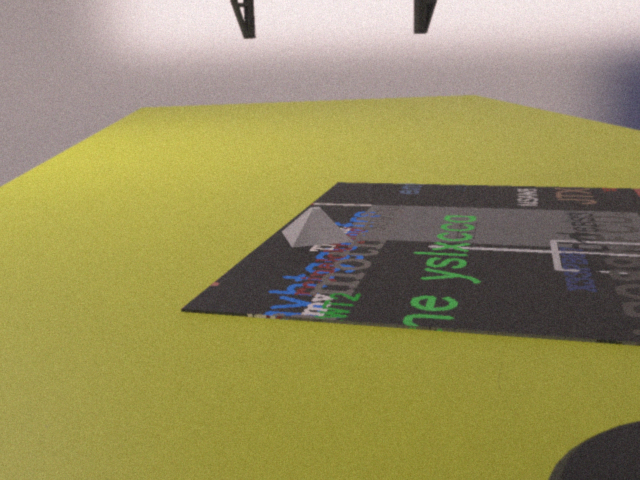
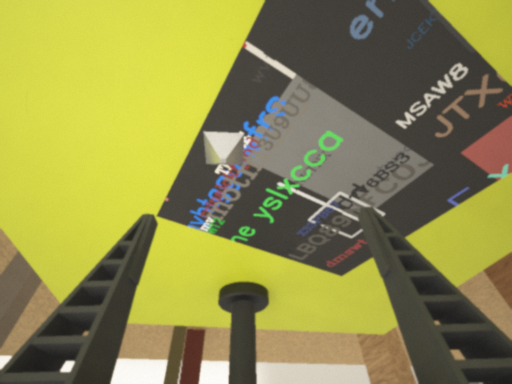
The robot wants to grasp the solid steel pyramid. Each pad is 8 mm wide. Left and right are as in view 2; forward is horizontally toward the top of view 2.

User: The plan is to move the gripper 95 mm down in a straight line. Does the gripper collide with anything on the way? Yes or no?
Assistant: No
